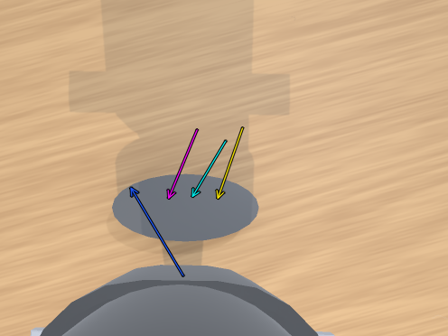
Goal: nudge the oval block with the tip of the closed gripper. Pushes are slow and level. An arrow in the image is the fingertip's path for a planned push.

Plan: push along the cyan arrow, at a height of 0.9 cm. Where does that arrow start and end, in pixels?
From [225, 140] to [192, 196]

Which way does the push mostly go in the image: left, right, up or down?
down

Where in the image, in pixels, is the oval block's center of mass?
[185, 209]

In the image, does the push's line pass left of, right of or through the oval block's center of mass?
Through it

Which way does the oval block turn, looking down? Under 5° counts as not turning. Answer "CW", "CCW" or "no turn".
no turn
